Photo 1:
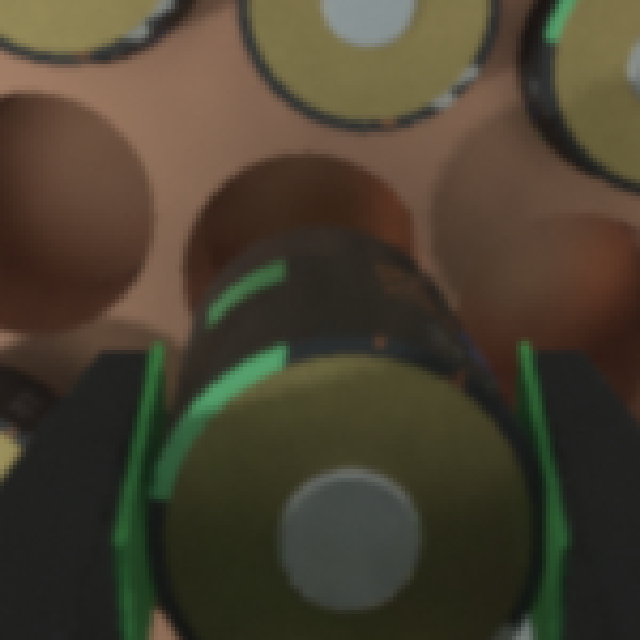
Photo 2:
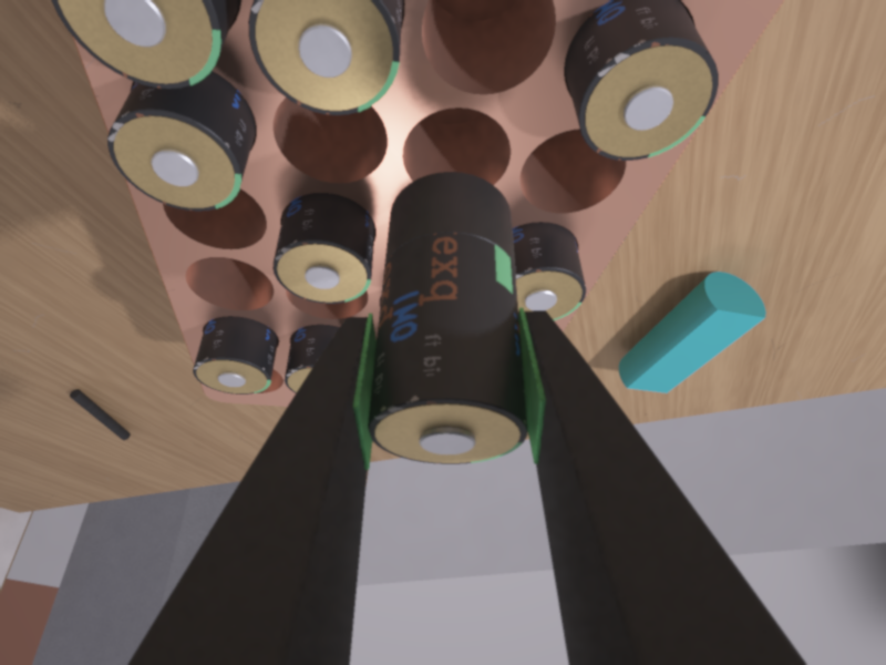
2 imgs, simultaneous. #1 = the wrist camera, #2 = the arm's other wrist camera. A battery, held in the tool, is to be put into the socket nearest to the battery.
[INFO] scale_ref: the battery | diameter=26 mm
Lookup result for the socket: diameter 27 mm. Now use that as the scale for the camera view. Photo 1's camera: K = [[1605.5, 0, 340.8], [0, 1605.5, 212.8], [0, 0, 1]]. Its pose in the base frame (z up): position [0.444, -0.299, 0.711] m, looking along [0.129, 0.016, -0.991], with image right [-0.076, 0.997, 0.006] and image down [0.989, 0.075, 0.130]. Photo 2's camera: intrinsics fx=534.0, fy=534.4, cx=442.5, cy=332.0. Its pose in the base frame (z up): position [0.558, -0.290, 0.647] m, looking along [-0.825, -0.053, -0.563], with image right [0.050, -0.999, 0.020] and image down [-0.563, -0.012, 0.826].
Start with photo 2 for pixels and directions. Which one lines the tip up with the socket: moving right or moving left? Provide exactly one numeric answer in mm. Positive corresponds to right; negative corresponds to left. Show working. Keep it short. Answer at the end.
Tip at [450, 219], socket at [456, 157]
Gap along the axis ≈ 25.9 mm
Pushed straight in, it lands at [447, 143]
Its miss has a component of 8.5 px left
Scale that way ≈ 4.07 px/mm
Offset = 8.5 / 4.07 = 2.1 mm
Final answer: 2.1
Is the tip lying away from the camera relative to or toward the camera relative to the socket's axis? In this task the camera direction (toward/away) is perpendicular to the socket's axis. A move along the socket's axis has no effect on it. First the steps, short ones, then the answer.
Tip at [450, 219], socket at [456, 157]
Gap along the axis ≈ 25.9 mm
Pushed straight in, it lands at [447, 143]
Its miss has a component of 13.7 px toward the camera
Scale that way ≈ 3.44 px/mm
Offset = 13.7 / 3.44 = 4.0 mm
Final answer: Toward
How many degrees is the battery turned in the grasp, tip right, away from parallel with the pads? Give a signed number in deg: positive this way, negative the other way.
2
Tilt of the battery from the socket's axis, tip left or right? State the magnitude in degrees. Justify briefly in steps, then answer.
Tip at [450, 219]
50 mm back along its center line: [447, 437]
If it were straight, that would be at [459, 437]
The difference has a component of 11.6 px left
At about 6.15 px/mm, that's 11.6 / 6.15 = 1.9 mm
Its rear end leans asin(1.9 / 50) = 2° that way, so its tip points right
Final answer: 2° right
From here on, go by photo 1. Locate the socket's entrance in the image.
[304, 274]
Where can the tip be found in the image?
[323, 361]
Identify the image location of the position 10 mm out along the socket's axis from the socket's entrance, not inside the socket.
[303, 290]
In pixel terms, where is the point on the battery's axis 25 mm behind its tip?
[333, 431]
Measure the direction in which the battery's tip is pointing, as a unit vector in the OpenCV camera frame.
[-0.04, -0.13, 0.99]
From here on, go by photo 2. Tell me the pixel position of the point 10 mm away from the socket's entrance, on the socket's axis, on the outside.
[458, 184]
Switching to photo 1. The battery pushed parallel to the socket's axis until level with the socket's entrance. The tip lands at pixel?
[324, 309]
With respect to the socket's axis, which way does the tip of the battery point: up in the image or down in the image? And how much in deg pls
0°
